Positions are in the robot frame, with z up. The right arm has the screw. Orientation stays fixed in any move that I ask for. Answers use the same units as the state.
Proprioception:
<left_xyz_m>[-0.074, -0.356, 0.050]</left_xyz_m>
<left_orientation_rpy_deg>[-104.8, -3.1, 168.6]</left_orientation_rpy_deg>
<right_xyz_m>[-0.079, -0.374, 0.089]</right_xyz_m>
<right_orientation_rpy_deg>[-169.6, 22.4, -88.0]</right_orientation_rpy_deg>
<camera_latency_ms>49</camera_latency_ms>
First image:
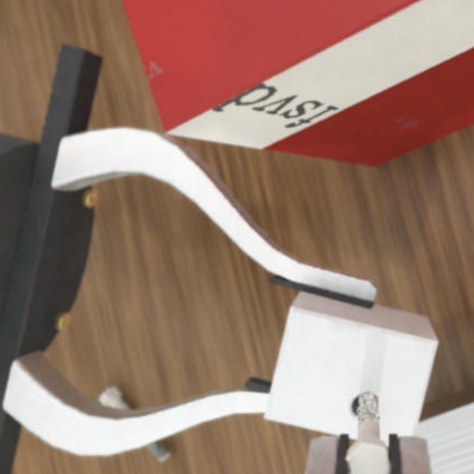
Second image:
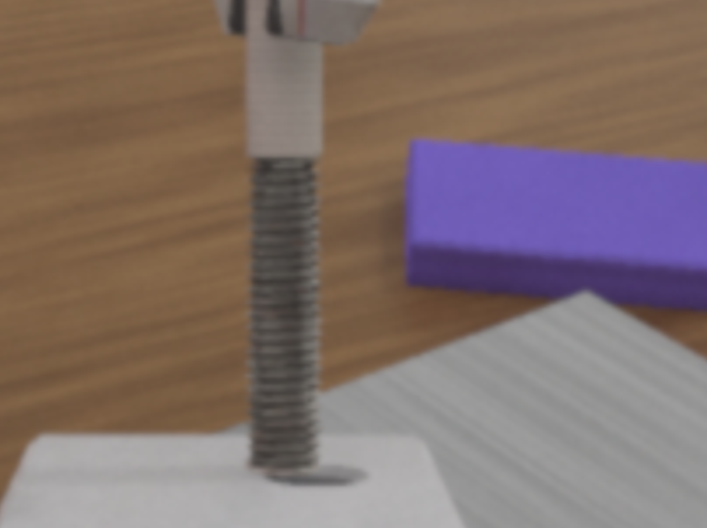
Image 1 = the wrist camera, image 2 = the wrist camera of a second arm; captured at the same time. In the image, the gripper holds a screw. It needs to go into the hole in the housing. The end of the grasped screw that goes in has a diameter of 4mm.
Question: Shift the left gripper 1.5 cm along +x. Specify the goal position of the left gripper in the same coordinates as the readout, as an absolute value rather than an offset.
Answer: [-0.059, -0.356, 0.050]
